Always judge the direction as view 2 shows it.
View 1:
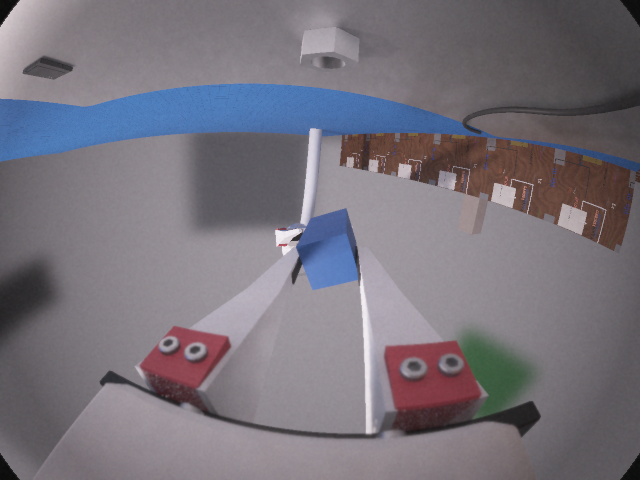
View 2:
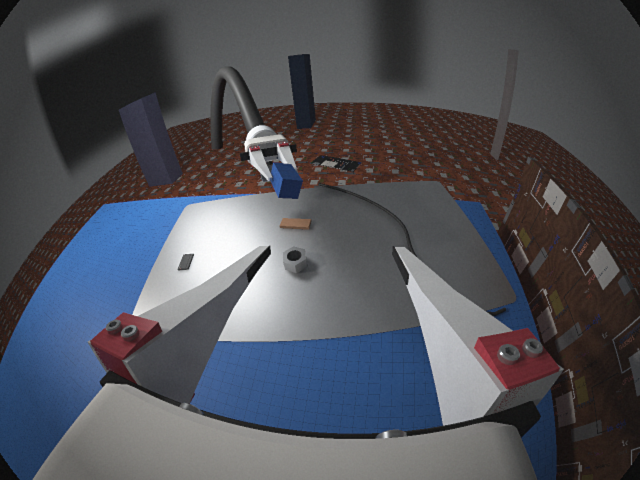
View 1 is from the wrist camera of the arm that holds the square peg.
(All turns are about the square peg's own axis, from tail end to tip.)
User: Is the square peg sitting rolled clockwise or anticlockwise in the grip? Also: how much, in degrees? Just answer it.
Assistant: 16° clockwise
